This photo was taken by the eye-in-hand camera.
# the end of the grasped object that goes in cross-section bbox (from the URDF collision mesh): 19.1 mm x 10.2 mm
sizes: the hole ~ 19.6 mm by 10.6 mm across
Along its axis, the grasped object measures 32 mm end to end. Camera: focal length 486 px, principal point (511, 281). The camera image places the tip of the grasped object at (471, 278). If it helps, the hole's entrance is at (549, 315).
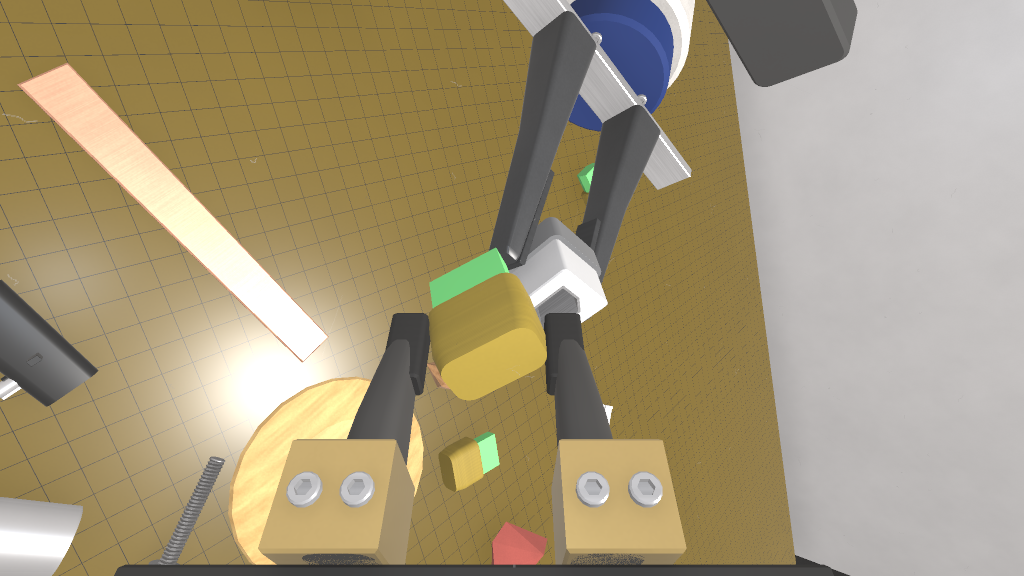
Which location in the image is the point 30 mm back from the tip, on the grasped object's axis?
(492, 357)

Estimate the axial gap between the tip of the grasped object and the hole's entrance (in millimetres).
5 mm

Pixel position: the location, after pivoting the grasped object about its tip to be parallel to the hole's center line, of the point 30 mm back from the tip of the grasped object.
(477, 371)

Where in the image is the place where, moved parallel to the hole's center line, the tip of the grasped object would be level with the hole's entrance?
(470, 266)

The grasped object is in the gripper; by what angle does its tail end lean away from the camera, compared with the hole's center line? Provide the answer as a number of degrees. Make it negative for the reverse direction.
-6

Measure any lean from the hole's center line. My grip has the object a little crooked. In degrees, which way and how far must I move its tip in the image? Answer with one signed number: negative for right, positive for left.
-7°

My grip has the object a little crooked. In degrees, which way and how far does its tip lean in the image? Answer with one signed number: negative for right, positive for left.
7°

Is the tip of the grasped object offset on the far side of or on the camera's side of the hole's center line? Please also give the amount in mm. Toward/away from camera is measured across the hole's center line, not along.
camera's side, 23 mm

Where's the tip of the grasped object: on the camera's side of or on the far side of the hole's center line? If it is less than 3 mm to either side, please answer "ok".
camera's side

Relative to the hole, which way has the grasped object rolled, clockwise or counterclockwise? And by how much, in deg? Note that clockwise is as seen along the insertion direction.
clockwise, 20 deg

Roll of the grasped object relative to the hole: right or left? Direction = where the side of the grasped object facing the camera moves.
right
